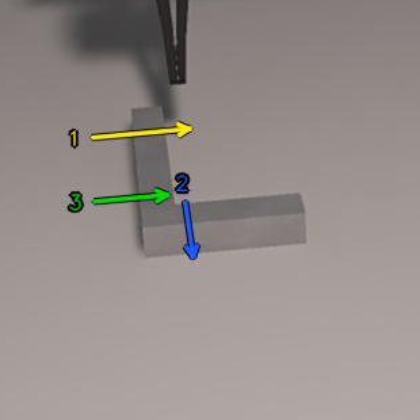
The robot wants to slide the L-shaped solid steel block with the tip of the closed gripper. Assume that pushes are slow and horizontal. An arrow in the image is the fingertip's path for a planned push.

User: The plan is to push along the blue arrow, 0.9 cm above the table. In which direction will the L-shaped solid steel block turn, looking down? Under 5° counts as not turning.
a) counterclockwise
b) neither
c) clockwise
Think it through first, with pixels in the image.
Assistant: The push goes from (185, 201) to (193, 257).
In the image, it goes mostly down.
The center of mass is at (183, 193).
The push's line passes through the center of mass.
Pushing down, through the center of mass, slides it with almost no turn.
Answer: b
